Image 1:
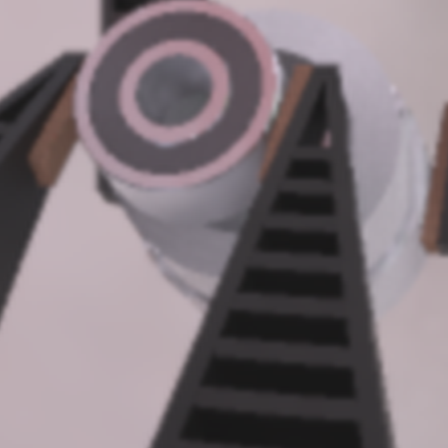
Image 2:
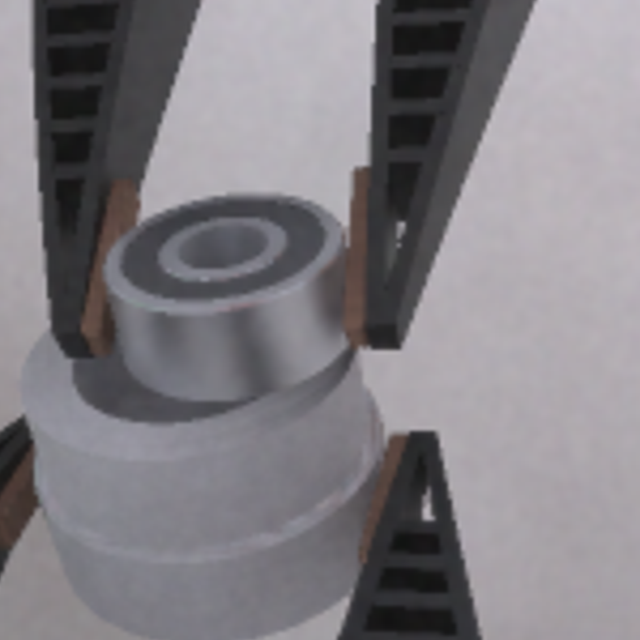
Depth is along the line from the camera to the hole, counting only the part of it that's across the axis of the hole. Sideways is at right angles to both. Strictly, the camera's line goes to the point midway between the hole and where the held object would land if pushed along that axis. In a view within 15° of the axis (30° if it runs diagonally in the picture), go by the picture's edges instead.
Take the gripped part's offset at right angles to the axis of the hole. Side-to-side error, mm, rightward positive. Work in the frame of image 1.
-5.0 mm
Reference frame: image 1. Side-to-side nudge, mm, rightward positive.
5.0 mm
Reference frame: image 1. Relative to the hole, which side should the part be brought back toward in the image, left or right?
Right
